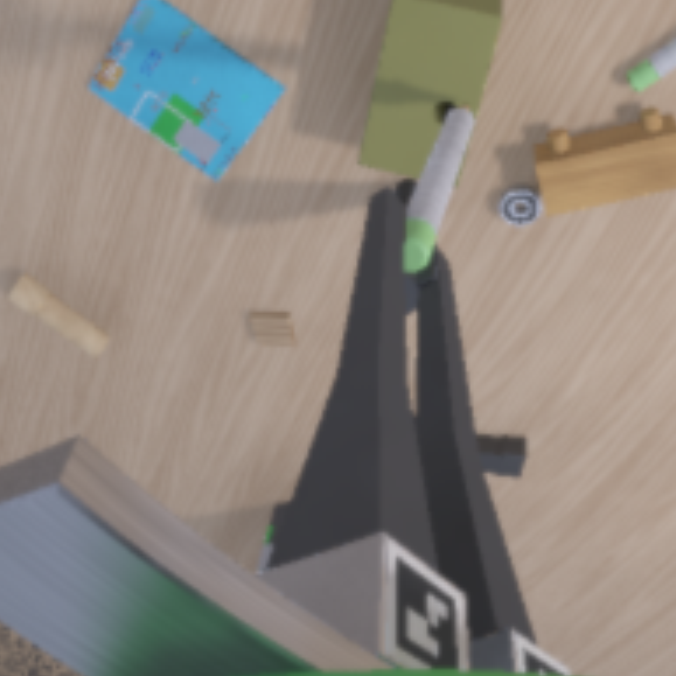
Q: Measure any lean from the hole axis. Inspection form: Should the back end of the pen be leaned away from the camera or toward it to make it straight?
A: The back end should be leaned 7° away from the camera.
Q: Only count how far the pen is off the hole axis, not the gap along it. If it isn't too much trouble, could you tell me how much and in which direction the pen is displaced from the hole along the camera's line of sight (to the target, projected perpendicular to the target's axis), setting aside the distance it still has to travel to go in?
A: 5.6 mm toward the camera
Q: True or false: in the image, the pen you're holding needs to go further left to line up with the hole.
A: True
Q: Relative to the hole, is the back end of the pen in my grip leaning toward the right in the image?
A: No
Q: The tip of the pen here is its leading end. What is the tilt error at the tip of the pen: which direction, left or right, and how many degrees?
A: Right, 5°
